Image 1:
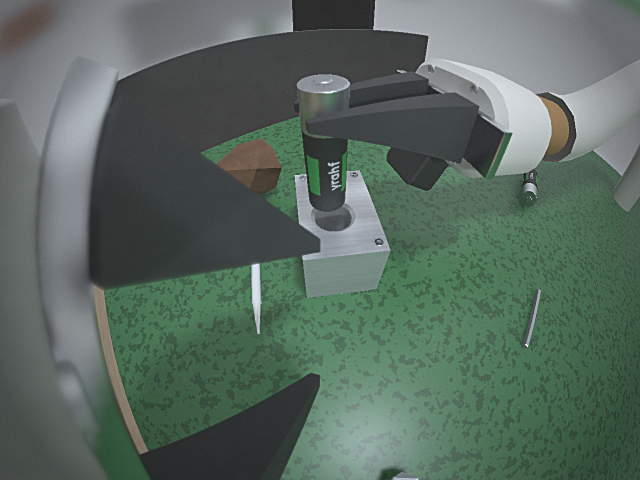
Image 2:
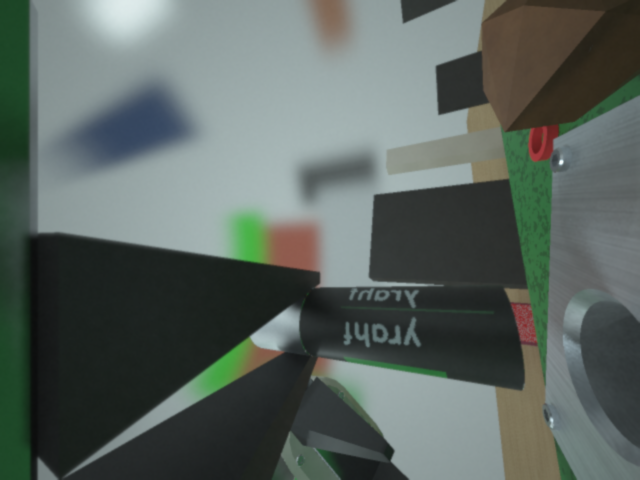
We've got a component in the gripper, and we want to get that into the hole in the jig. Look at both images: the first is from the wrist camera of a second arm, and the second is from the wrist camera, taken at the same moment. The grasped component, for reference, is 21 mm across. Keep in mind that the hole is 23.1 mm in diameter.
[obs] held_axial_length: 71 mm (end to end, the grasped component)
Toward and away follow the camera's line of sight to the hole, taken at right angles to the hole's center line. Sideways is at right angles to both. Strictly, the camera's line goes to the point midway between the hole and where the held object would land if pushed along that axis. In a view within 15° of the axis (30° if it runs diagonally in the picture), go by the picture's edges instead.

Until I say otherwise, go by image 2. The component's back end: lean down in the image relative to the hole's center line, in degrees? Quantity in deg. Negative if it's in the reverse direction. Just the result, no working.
3.5
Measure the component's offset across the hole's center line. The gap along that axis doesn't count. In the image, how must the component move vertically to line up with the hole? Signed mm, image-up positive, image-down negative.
-3.5 mm
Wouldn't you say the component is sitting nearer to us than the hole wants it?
No
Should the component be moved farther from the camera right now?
No
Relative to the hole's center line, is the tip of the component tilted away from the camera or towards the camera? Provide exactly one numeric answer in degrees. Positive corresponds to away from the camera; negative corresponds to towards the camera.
-5.1
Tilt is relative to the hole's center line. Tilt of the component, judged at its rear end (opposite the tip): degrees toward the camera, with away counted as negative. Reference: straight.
-5.1°
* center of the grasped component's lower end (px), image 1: (327, 198)
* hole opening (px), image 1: (333, 215)
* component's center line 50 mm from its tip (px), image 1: (324, 123)
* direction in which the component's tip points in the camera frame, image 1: [0.04, 0.55, 0.84]
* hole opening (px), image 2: (602, 365)
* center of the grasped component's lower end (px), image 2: (510, 334)
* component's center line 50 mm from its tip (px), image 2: (314, 320)
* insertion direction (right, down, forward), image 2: [0.90, -0.03, -0.44]
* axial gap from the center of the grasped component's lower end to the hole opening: 12.1 mm
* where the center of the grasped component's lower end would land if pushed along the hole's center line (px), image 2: (590, 343)
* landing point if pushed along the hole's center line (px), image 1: (326, 213)
